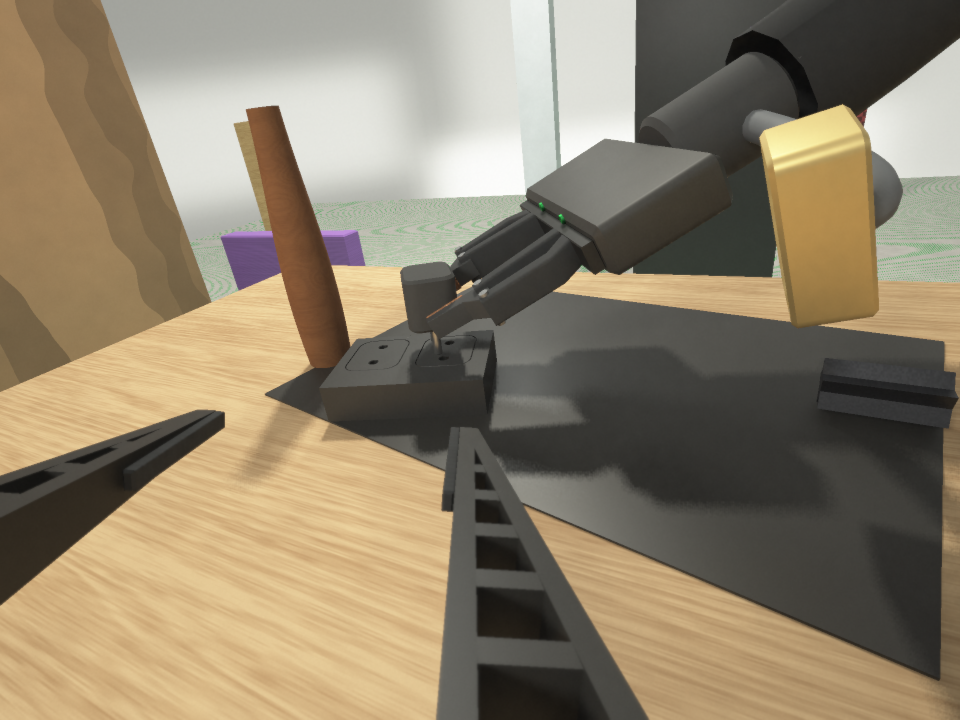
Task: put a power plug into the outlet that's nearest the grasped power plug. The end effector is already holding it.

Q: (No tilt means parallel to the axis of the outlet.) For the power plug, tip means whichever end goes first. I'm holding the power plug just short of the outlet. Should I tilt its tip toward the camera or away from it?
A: Away from the camera.
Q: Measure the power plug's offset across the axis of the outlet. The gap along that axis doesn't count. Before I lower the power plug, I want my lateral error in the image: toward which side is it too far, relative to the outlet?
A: The left.
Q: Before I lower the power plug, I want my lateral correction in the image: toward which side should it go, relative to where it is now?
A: The right.
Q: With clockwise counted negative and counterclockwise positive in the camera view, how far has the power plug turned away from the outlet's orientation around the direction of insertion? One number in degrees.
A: +16°
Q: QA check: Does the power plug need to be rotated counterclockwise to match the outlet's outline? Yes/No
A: No
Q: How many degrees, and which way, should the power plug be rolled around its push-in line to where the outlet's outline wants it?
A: 16° clockwise.
